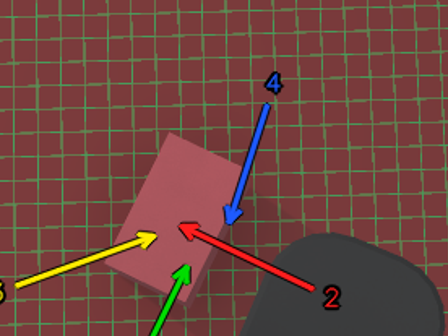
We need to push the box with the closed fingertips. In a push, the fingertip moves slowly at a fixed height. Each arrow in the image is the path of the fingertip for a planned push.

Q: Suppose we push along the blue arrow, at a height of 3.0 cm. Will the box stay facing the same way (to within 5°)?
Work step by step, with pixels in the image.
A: The push goes from (266, 105) to (229, 221).
In the image, it goes mostly down.
The center of mass is at (179, 223).
The push's line passes right of the center of mass.
Pushing down, right of the center of mass, turns it clockwise.
Answer: No.
